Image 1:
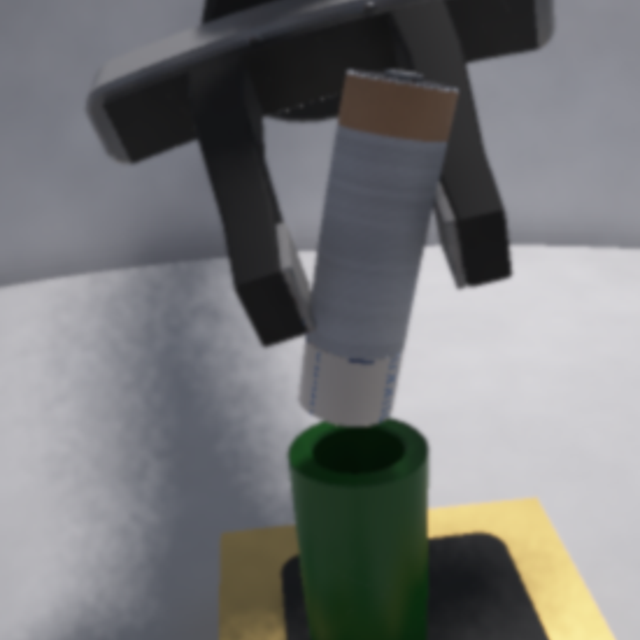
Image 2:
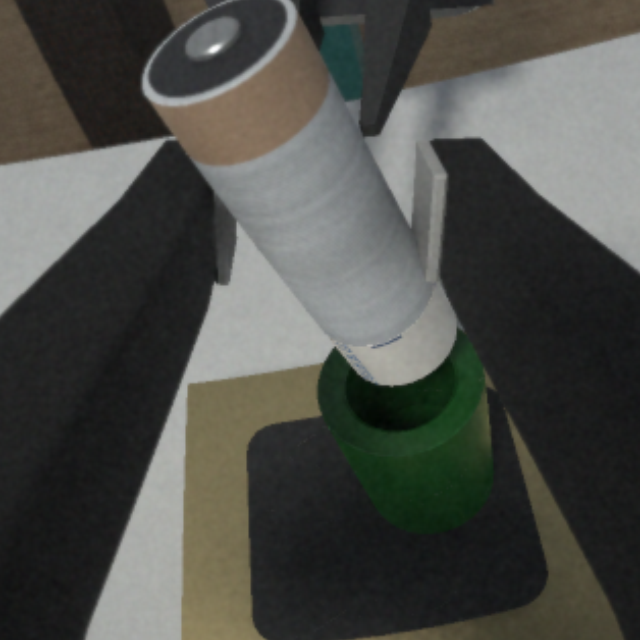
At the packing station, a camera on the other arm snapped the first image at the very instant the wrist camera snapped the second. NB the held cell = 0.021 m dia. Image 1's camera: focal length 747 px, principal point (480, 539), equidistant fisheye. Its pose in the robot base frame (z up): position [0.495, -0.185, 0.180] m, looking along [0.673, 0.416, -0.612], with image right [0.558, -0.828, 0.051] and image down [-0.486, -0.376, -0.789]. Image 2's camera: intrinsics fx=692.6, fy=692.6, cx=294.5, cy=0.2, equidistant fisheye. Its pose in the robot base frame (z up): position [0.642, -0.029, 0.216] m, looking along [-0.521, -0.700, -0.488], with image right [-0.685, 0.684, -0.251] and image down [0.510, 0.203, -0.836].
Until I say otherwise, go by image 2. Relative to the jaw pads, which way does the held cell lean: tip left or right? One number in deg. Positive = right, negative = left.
24

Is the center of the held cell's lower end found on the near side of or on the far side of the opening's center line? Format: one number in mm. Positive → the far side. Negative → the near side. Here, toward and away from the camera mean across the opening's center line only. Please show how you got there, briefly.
Image 2: tip at (401, 335), opening at (399, 380)
Image 1: tip at (345, 403), opening at (358, 447)
Let g be the gap along the axis, d the offset away from image 2's camera, and s the offset to the right in image 2
s ≈ 2.8 mm
In image 2 it looks 7.8 mm out along the axis: 0.47 g + 0.88 d - 0.02 s = 7.8
In image 1 it looks 9.7 mm out along the axis: 0.86 g - 0.5 d - 0.09 s = 9.7
Solving: g = 12.8 mm, d = 2.1 mm
=> 2.1

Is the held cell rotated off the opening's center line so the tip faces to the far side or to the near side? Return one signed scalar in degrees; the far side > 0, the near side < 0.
-2

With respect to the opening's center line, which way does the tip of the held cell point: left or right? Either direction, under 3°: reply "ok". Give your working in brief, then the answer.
Tip at (401, 335)
50 mm back along its center line: (285, 156)
If it were straight, that would be at (345, 143)
The difference has a component of 62.1 px left
At about 7.5 px/mm, that's 62.1 / 7.5 = 8.3 mm
Its rear end leans asin(8.3 / 50) = 10° that way, so its tip points right
=> right

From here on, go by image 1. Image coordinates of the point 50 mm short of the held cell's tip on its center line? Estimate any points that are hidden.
(383, 178)

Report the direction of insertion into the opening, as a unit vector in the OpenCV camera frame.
[-0.05, 0.79, 0.61]

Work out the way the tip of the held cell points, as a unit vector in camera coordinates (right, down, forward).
[-0.22, 0.78, 0.58]

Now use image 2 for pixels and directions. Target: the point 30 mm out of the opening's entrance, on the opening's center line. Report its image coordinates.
(372, 298)

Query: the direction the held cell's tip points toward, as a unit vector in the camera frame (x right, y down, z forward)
[0.41, 0.79, 0.45]

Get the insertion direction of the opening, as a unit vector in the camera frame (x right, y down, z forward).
[0.25, 0.84, 0.49]

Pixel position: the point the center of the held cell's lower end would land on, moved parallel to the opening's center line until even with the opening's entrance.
(410, 367)

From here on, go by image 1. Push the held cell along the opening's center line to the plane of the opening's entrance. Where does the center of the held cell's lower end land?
(348, 453)
